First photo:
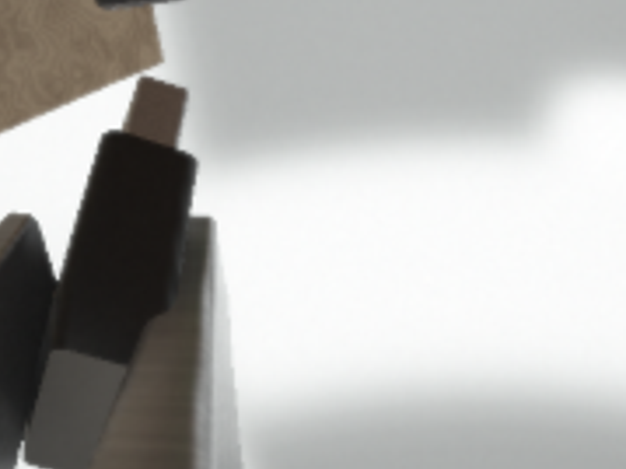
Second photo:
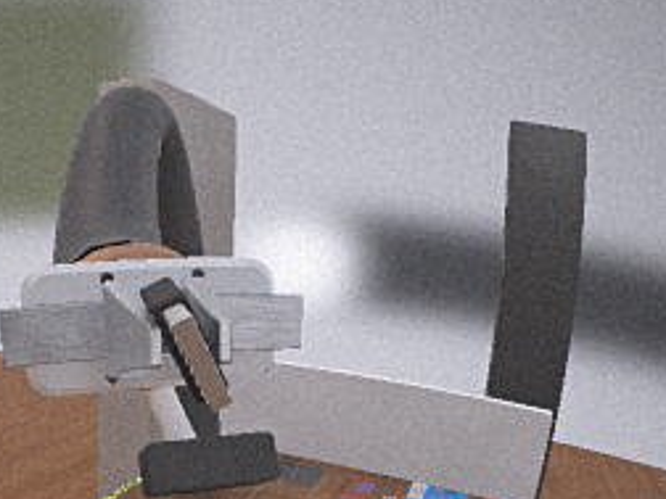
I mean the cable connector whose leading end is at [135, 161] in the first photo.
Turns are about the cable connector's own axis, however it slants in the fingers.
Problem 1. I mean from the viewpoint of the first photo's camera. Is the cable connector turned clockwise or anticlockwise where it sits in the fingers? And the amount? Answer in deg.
26° clockwise
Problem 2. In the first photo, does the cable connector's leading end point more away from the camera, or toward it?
away
